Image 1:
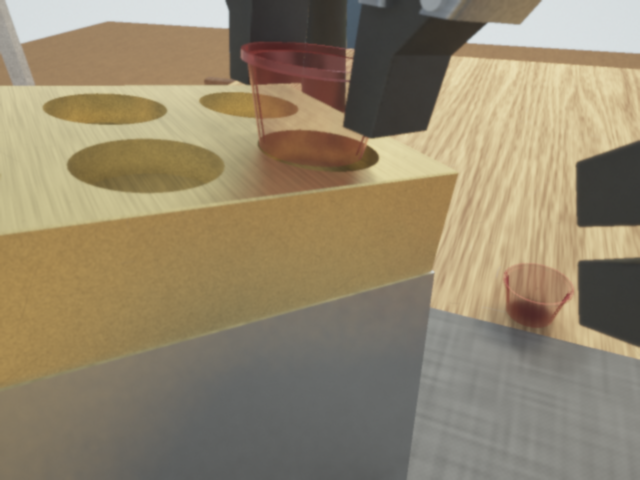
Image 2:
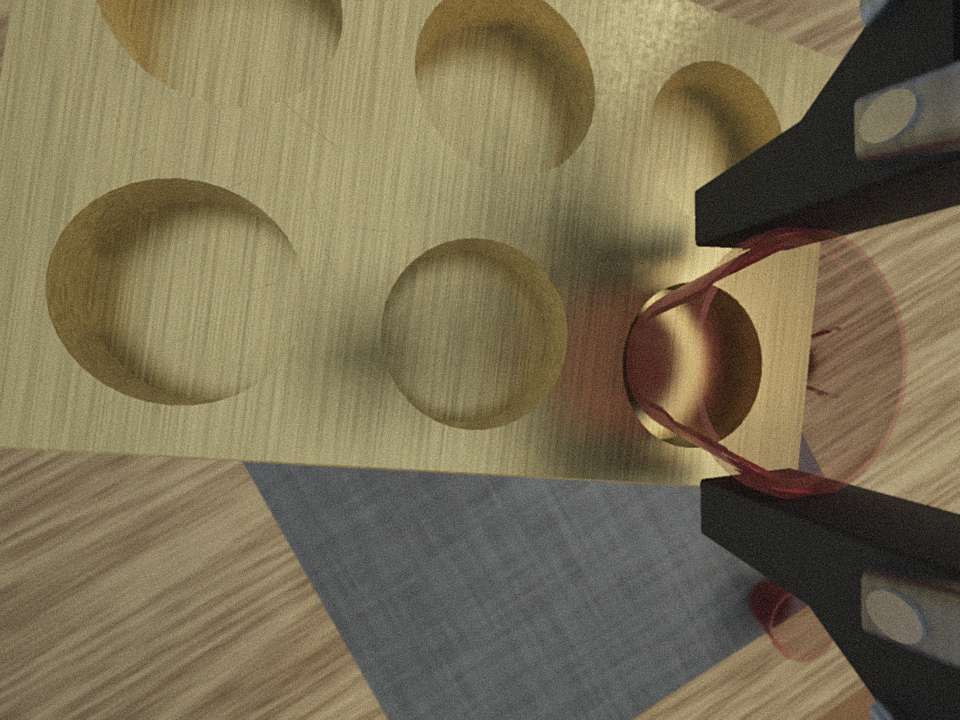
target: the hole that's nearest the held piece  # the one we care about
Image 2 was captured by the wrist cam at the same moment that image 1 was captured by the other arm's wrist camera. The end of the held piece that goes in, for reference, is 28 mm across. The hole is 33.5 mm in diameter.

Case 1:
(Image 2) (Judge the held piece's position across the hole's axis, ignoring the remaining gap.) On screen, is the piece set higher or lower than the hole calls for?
higher
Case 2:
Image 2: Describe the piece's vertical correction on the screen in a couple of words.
Move it down
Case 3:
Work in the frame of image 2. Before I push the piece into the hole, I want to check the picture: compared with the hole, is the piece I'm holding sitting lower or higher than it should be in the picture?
higher
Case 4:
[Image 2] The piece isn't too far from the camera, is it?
No, it isn't.
